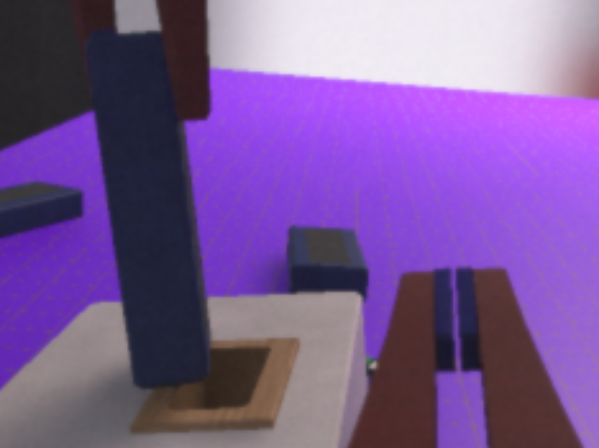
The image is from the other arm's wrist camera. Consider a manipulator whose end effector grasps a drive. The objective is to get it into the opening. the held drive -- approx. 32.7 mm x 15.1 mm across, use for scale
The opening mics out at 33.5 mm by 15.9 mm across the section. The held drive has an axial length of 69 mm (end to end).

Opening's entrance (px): [223, 375]
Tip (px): [175, 362]
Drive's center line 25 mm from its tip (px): [160, 249]
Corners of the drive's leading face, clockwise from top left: [151, 344], [205, 337], [203, 382], [140, 390]
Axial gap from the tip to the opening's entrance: 0.7 mm
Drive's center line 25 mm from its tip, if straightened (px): [162, 250]
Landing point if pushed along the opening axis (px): [176, 365]
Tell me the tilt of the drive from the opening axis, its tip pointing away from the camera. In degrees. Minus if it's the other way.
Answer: -2
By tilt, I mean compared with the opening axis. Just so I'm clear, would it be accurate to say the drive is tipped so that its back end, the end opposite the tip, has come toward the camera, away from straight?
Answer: No
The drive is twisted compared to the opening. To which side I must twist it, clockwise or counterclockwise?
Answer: Clockwise
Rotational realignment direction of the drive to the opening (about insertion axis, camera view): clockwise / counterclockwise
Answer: clockwise
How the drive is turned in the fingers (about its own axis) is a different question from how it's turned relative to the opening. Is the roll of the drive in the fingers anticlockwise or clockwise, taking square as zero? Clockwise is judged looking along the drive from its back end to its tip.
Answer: Clockwise
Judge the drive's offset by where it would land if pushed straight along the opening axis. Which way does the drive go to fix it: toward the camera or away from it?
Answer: Toward the camera, 9.9 mm.
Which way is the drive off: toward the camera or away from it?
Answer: Away from the camera, 9.9 mm.
